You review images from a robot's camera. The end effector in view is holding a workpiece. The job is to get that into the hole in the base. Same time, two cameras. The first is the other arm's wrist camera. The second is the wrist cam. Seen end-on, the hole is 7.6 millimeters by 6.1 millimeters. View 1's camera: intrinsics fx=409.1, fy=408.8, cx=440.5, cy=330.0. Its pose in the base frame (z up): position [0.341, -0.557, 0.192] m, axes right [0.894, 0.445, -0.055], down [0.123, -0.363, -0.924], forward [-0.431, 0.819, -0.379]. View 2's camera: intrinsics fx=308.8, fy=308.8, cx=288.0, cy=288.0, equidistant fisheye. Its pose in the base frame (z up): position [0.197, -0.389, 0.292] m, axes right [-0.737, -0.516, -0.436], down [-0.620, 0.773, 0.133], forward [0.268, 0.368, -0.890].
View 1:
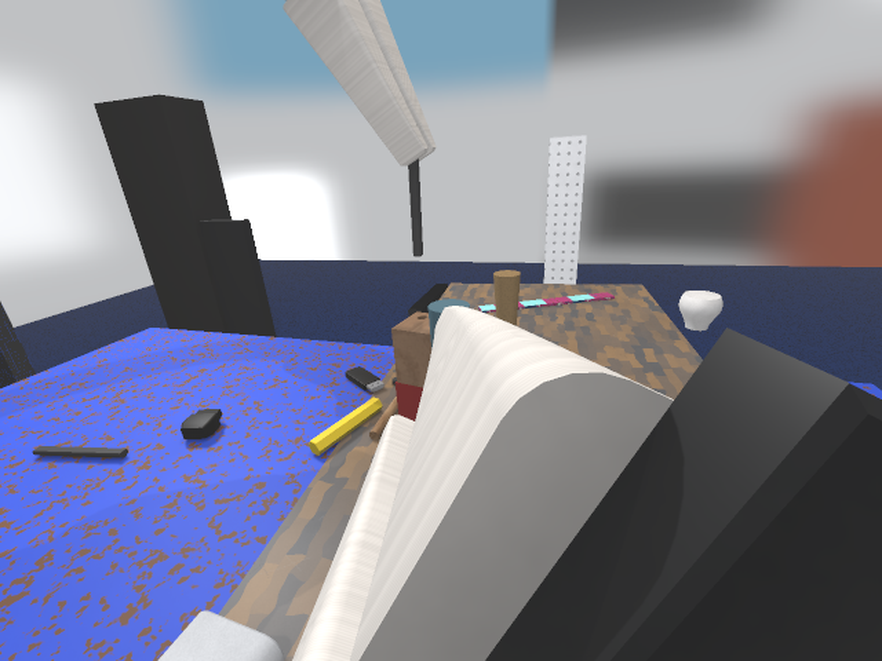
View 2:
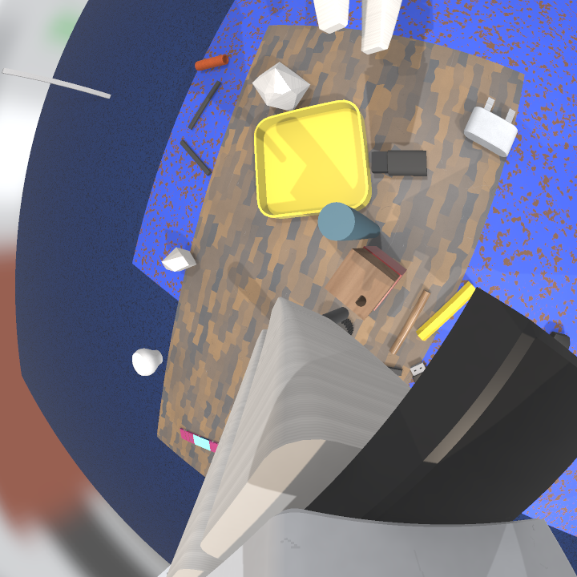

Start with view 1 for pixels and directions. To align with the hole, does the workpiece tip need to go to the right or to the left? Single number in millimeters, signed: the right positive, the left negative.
-0.4
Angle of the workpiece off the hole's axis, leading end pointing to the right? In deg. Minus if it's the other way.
-1
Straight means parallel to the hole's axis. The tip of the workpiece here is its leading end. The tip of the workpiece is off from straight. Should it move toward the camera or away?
toward
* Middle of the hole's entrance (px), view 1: (422, 317)
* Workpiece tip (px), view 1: (418, 255)
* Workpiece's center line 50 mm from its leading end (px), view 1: (414, 171)
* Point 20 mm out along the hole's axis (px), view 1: (420, 289)
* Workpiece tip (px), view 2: (342, 313)
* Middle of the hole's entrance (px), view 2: (360, 300)
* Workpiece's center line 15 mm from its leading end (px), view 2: (333, 317)
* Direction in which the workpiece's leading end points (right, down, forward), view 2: [0.45, -0.06, 0.89]
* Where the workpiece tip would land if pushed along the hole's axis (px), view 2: (360, 300)
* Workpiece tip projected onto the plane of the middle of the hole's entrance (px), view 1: (423, 317)
